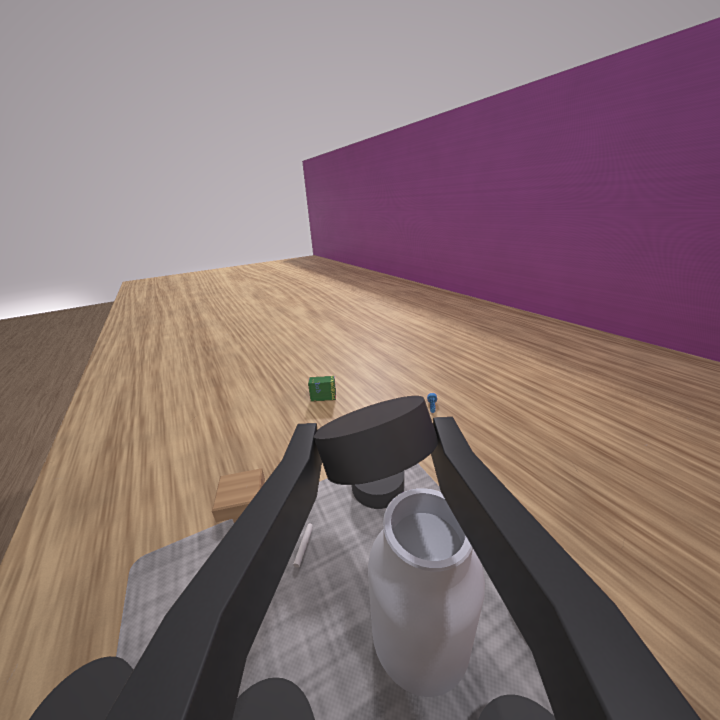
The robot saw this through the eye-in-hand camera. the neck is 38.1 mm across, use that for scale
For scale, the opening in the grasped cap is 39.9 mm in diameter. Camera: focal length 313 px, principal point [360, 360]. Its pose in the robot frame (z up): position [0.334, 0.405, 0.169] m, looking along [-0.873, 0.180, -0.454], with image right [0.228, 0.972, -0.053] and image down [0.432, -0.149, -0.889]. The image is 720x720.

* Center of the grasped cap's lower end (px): [382, 455]
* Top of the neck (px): [427, 523]
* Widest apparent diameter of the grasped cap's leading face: 117 px
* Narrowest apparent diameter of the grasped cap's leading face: 38 px
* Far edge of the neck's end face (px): [425, 488]
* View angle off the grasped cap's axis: 72°
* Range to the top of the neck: 15.4 cm
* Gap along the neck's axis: 37.5 mm
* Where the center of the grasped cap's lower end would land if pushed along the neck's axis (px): [383, 520]
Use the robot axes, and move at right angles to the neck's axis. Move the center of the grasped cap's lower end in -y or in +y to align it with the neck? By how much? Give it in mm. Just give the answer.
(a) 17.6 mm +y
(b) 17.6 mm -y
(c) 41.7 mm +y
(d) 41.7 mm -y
a
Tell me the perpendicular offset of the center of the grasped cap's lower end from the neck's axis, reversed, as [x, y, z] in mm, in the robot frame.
[6.4, 17.6, 0.0]
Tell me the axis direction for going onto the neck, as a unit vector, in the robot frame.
[0.00, 0.00, -1.00]
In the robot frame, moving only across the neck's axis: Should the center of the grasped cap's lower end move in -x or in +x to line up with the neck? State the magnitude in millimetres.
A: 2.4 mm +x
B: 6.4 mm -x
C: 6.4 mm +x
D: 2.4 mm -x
C
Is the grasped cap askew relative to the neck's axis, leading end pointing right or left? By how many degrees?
Right, 19°
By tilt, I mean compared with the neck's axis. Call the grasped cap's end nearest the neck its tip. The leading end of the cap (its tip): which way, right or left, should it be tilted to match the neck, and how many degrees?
Left, 19°
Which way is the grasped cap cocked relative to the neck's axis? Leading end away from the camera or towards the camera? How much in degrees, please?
Towards, 24°
